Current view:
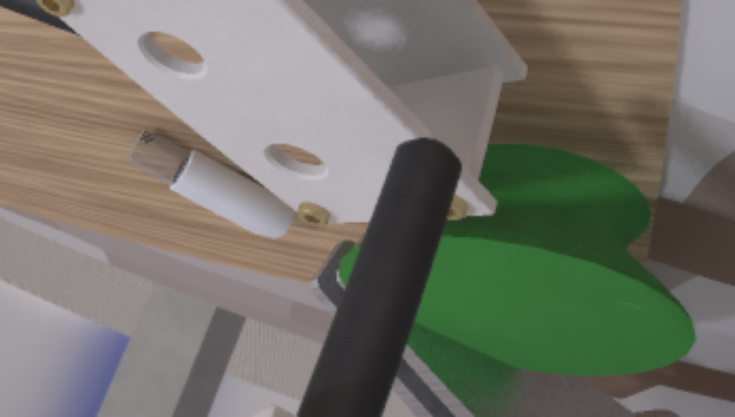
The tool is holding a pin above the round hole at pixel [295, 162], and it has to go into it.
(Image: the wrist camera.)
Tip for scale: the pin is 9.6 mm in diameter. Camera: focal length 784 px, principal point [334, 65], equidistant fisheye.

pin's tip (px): [431, 151]
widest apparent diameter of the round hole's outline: 60 px
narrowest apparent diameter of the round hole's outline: 25 px
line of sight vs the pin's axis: 59°
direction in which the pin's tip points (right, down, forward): [0.33, -0.76, 0.56]
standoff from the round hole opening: 4.3 mm
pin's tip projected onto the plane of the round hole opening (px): [439, 126]
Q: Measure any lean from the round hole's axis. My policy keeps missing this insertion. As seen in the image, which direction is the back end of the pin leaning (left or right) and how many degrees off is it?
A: Left, 2 degrees
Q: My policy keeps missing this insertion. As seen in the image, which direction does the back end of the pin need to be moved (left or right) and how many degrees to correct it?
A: Right, 2 degrees
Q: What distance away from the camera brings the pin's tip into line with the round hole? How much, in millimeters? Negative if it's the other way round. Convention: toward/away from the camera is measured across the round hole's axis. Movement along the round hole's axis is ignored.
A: 27.1
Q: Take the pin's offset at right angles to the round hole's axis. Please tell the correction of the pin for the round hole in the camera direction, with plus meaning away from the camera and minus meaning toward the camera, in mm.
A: +27.1 mm
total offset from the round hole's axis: 33.1 mm
